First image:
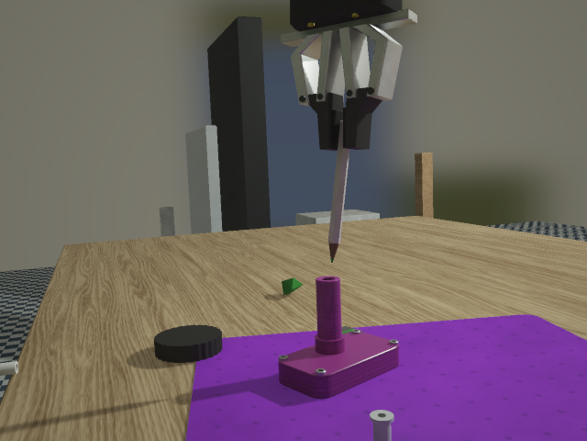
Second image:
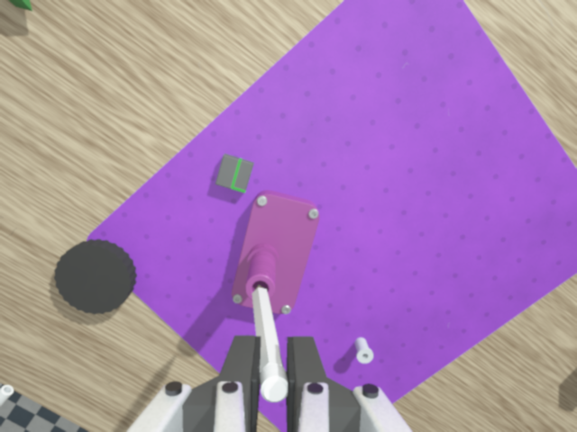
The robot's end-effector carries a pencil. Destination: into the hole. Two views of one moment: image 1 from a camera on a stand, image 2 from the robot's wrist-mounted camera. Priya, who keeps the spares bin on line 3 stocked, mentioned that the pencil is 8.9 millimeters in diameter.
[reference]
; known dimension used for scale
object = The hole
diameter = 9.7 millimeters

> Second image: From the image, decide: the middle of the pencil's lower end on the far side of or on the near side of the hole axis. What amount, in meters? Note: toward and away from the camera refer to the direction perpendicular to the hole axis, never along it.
Near side, 0.0064 m

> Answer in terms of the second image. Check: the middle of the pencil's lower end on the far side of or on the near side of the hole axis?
Near side

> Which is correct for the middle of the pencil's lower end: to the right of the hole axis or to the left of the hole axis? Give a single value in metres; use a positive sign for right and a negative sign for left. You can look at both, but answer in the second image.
-0.0008

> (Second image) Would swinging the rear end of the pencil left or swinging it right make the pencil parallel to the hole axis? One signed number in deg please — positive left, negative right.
5

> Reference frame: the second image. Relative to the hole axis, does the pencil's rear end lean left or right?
Right

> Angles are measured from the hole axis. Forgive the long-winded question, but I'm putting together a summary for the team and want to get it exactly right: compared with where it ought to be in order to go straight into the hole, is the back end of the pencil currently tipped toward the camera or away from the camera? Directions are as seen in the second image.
Toward

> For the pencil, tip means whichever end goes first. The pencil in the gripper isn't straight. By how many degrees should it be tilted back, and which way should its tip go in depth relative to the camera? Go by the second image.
6°, tip toward the camera

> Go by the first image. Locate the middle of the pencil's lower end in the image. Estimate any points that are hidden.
(331, 262)

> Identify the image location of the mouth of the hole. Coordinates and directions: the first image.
(327, 278)

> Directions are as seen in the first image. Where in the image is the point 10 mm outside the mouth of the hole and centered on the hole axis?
(327, 264)

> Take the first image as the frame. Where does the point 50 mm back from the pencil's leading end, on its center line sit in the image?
(339, 192)

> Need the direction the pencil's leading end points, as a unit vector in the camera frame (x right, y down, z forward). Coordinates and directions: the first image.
[-0.10, 0.99, 0.09]

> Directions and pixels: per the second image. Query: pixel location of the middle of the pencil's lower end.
(258, 286)

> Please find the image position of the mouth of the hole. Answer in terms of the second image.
(260, 289)

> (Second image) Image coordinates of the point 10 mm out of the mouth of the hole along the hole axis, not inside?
(259, 296)

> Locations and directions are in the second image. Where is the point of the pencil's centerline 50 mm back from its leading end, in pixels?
(264, 324)

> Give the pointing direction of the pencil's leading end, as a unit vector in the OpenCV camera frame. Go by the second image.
[-0.12, -0.16, 0.98]

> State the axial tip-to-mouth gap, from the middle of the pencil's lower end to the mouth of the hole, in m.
0.0100 m

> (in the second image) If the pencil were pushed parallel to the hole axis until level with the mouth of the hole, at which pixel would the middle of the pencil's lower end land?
(259, 278)

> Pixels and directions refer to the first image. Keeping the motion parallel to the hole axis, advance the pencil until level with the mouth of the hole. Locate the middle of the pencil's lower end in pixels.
(332, 276)

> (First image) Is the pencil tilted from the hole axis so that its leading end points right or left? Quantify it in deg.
Left, 8°
